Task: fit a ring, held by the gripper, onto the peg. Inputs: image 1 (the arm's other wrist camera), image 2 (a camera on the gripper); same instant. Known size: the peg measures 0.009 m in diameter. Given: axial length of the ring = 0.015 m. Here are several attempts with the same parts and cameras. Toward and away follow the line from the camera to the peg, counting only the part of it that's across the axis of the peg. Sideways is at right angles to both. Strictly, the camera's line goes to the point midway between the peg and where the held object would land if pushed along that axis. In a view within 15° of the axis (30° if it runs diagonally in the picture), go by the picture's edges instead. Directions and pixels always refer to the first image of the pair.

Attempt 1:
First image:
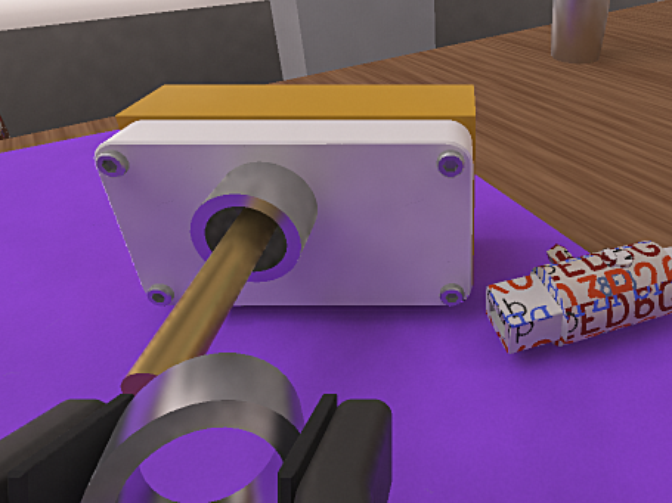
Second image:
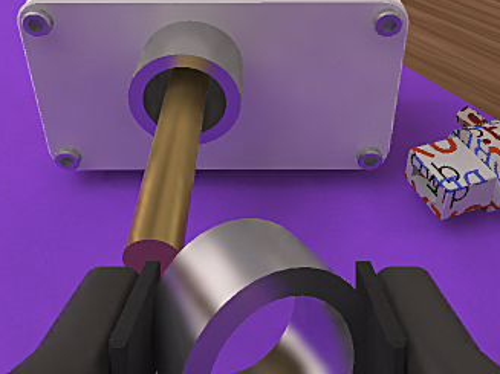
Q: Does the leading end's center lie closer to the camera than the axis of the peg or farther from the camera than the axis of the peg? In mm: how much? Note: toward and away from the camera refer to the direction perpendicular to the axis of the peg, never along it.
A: 7 mm closer
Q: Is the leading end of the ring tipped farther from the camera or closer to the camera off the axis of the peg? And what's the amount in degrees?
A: 34° farther
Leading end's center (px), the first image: [212, 438]

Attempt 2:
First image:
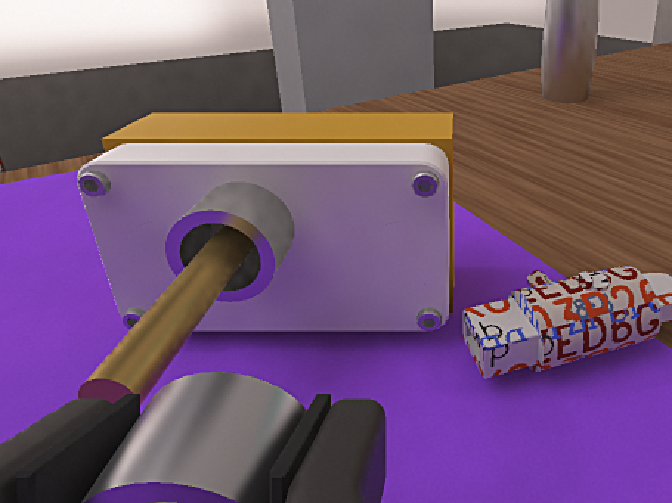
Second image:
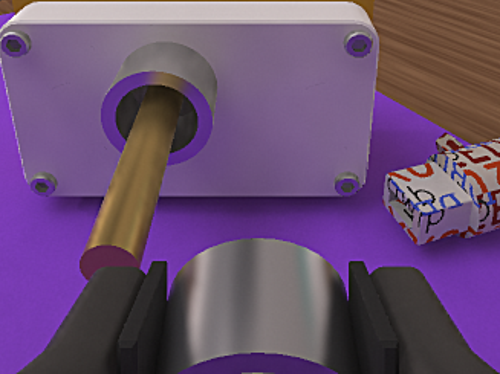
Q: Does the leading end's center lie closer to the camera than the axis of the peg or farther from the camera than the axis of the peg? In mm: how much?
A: 13 mm closer
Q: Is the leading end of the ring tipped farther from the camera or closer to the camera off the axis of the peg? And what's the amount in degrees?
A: 1° closer
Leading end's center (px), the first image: [234, 434]

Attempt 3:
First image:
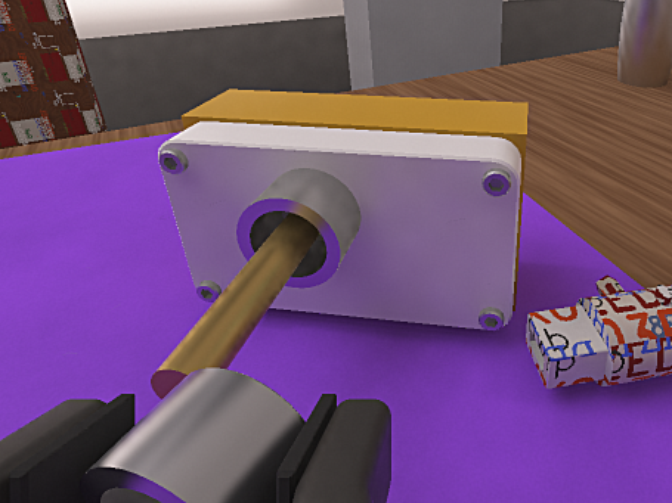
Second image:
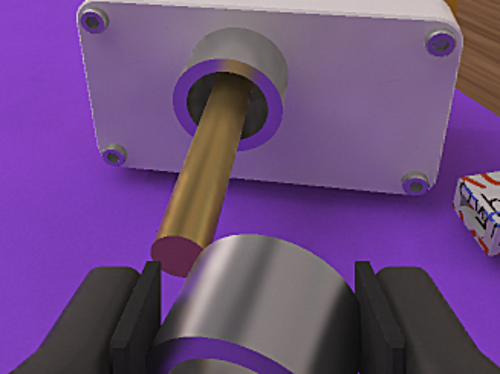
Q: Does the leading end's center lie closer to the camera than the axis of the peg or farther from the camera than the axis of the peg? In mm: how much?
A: 9 mm closer
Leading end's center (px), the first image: [249, 434]

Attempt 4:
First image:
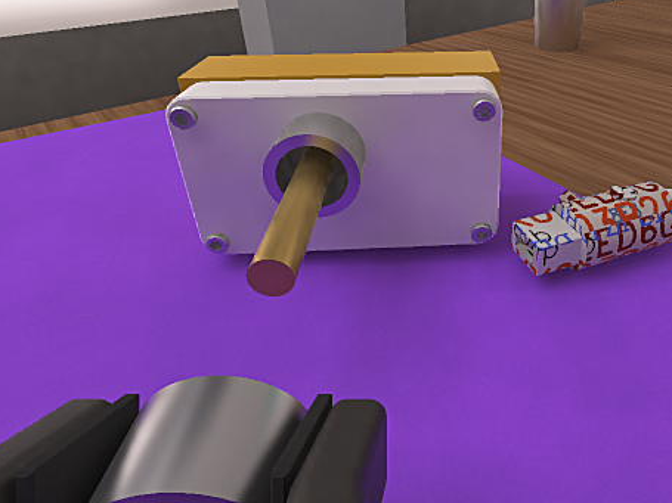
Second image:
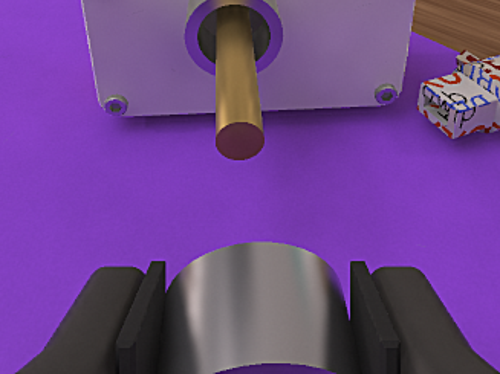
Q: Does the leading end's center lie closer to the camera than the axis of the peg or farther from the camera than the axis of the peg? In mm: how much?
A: 4 mm farther
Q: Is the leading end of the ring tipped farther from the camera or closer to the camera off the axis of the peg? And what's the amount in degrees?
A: 0°
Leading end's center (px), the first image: [230, 433]
